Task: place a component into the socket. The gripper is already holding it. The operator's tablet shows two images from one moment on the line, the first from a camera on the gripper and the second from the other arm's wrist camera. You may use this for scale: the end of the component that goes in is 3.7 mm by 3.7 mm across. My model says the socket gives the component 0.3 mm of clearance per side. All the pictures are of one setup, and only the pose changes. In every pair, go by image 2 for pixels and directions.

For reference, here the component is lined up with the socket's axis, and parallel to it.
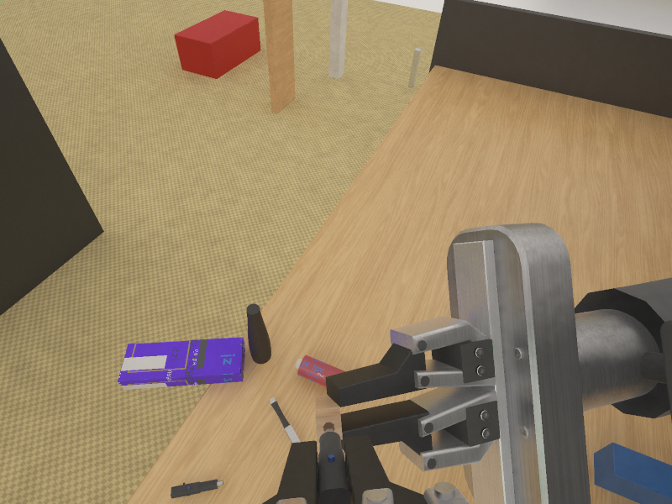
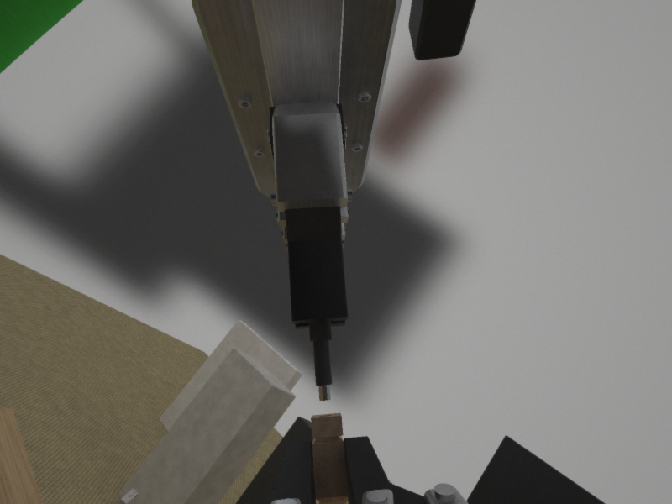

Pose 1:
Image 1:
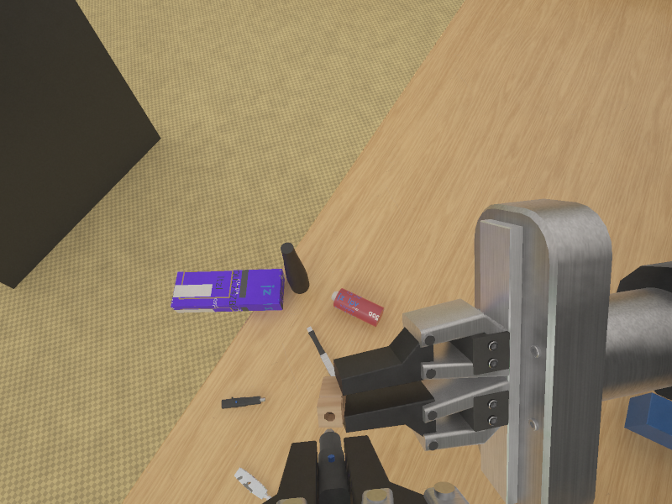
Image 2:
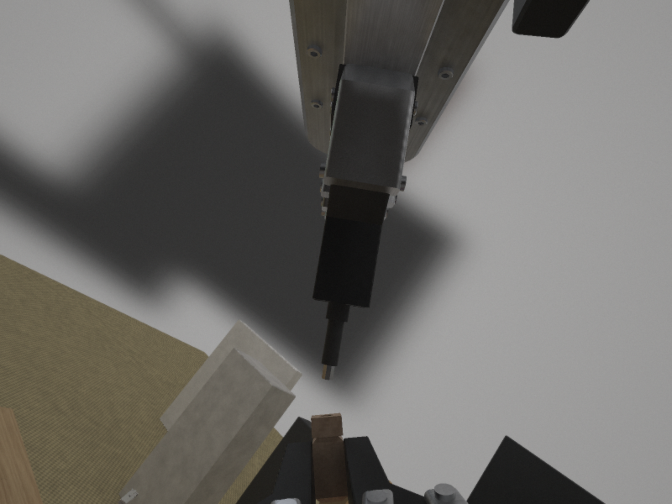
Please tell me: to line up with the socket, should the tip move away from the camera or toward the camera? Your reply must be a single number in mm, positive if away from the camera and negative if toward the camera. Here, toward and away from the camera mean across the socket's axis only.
1
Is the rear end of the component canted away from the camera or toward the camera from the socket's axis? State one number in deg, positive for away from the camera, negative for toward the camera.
-9
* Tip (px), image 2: (327, 378)
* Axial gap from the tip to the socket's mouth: 11 mm

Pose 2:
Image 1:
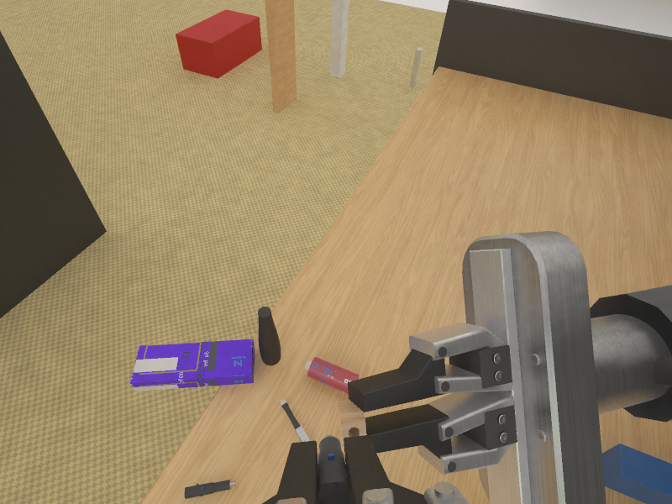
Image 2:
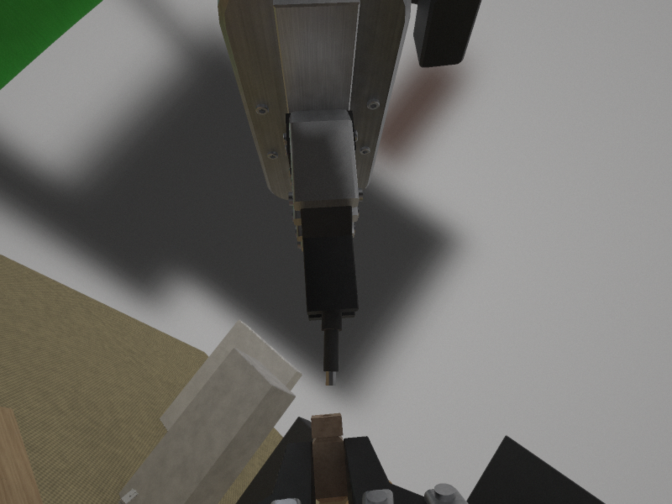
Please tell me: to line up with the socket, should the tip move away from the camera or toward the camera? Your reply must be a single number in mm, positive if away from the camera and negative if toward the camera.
-10
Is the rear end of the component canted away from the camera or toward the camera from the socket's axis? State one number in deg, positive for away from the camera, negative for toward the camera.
0
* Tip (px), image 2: (330, 385)
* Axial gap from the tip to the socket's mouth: 9 mm

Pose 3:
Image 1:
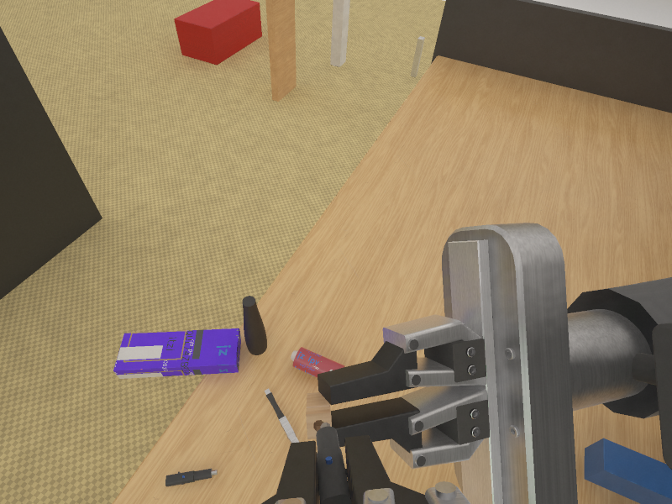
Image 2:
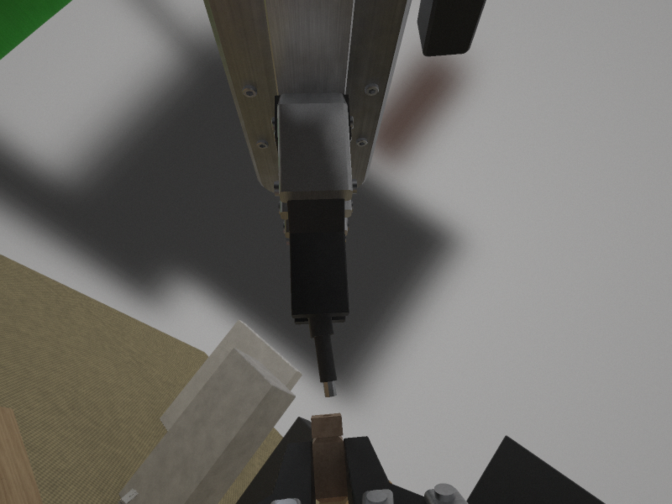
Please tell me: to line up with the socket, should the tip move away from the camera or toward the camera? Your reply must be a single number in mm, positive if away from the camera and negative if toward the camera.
2
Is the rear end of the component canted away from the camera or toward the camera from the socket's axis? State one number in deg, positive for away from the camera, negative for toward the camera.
-2
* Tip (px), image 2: (330, 396)
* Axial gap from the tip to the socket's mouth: 6 mm

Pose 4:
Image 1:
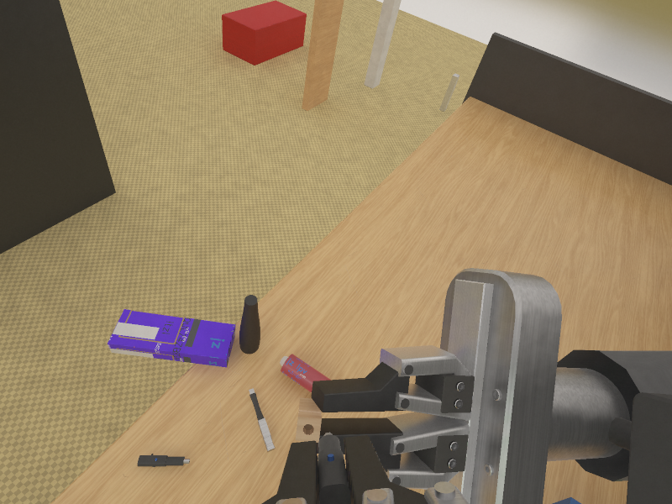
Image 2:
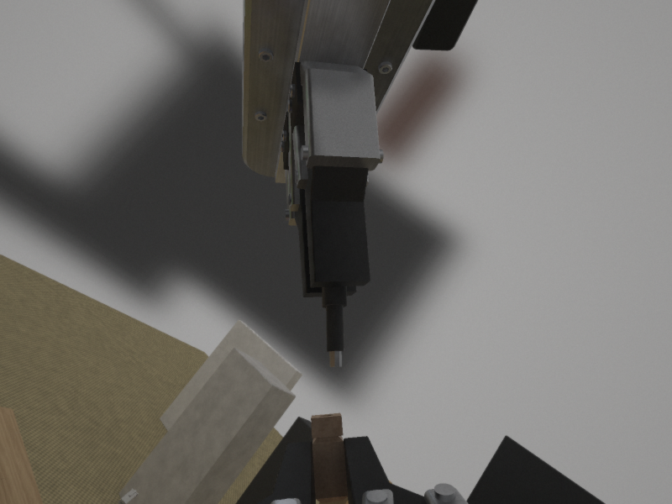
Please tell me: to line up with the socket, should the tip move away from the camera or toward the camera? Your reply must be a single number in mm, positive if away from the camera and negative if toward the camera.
7
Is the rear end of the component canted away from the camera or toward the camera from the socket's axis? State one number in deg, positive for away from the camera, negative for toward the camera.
0
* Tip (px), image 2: (335, 366)
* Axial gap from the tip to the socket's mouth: 15 mm

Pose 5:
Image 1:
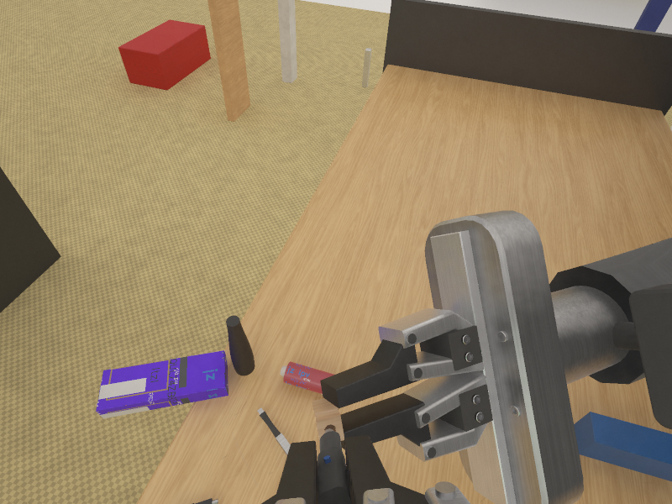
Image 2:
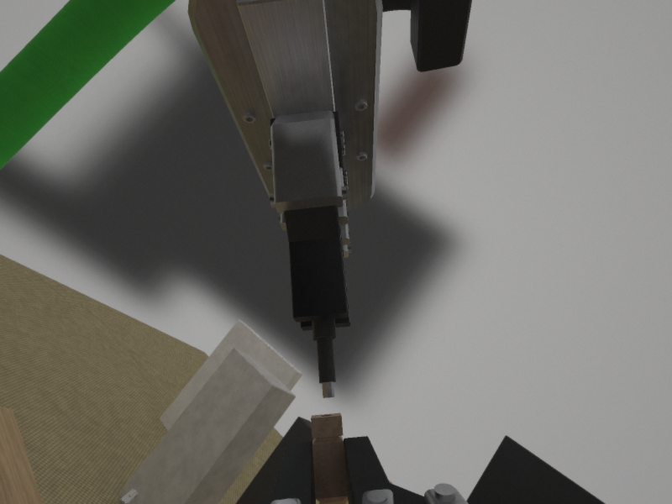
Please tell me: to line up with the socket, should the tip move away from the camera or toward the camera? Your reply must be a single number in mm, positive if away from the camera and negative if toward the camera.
-1
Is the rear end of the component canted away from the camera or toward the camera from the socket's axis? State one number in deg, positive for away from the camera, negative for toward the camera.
4
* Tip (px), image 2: (328, 397)
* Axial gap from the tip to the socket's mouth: 5 mm
